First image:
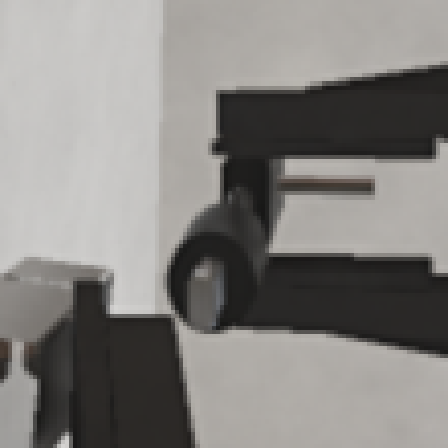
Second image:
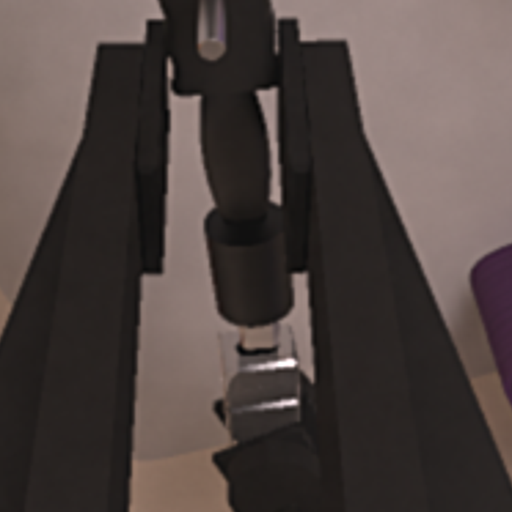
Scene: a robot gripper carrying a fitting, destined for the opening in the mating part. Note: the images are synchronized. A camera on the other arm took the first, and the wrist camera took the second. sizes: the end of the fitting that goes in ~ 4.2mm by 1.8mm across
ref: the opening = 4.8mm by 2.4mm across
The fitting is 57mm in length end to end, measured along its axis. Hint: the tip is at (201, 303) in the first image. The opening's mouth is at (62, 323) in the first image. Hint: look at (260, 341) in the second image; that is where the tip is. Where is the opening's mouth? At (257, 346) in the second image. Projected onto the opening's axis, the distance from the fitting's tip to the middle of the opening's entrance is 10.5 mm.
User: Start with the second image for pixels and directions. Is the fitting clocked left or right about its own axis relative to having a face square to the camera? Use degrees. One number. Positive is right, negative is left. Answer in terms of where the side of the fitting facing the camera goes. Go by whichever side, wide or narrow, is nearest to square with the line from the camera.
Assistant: -4
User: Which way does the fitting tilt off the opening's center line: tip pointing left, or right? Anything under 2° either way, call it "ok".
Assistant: Right
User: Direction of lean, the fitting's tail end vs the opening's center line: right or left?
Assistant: Left
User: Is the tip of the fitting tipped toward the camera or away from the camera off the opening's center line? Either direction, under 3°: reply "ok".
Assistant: ok
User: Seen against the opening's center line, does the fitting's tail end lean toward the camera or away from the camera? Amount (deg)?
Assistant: 1° away
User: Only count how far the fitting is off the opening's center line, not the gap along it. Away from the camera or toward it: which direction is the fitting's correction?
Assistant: Away from the camera.
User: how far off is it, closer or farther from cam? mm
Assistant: closer, 8 mm
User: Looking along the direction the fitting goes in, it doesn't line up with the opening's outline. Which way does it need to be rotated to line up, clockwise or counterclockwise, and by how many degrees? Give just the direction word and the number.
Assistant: counterclockwise 7
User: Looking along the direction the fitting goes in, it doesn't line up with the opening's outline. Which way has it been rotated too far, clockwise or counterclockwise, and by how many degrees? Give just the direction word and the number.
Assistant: clockwise 7
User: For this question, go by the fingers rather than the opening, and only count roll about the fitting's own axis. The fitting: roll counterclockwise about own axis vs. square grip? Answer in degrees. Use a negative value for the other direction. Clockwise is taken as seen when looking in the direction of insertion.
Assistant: 0
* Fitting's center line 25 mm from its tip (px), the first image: (234, 231)
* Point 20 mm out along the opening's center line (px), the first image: (115, 269)
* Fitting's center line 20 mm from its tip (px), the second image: (242, 204)
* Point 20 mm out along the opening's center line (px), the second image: (250, 225)
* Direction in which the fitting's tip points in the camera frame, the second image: [0.11, 0.83, 0.54]
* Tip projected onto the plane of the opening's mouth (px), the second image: (263, 400)
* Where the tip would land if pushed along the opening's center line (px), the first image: (180, 335)
